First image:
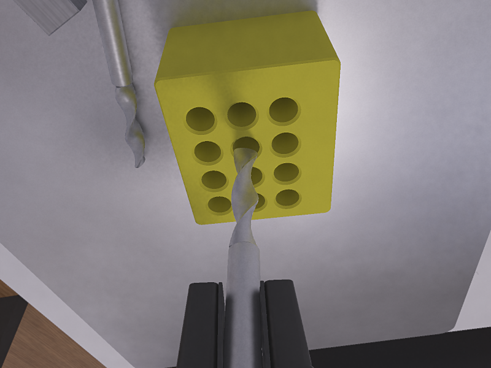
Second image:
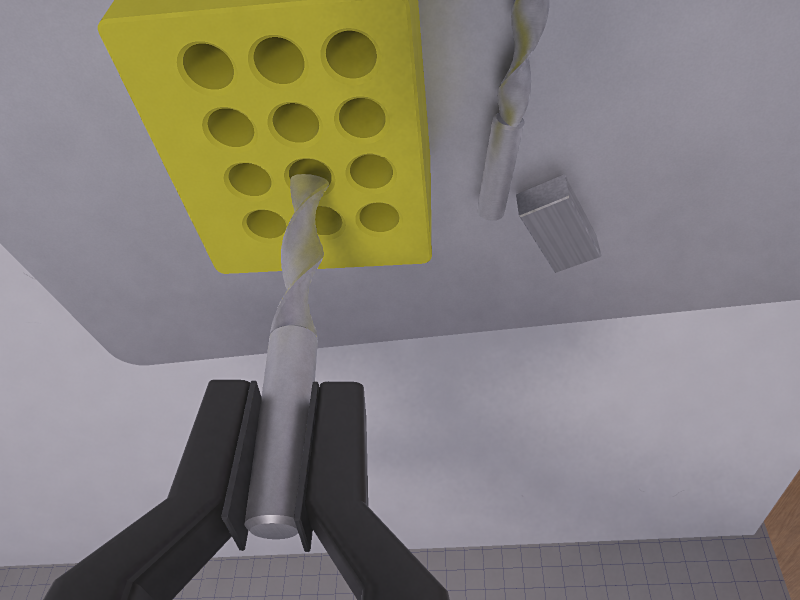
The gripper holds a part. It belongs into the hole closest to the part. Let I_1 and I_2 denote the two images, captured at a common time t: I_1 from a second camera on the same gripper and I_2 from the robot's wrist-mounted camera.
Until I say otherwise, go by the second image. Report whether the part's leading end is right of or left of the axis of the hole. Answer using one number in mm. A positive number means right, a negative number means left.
0.2

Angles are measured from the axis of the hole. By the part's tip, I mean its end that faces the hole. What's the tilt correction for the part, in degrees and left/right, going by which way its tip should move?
2.7° right

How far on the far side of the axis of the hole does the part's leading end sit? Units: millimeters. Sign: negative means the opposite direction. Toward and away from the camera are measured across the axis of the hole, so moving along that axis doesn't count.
-0.5

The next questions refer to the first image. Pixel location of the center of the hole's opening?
(246, 149)

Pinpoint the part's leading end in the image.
(245, 152)

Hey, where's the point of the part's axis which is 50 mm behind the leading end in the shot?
(244, 236)

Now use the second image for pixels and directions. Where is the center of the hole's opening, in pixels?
(309, 178)

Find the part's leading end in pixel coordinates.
(309, 181)

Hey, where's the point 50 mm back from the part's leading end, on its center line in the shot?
(296, 317)

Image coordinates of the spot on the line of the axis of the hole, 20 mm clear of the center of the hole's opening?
(301, 226)

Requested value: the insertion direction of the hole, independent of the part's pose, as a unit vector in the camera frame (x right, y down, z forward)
[0.02, -0.77, 0.63]

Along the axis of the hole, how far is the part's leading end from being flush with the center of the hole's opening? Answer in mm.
1.7 mm

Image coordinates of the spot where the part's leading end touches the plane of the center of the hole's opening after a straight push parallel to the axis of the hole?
(310, 177)

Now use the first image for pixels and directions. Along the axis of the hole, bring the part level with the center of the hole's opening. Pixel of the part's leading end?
(245, 150)
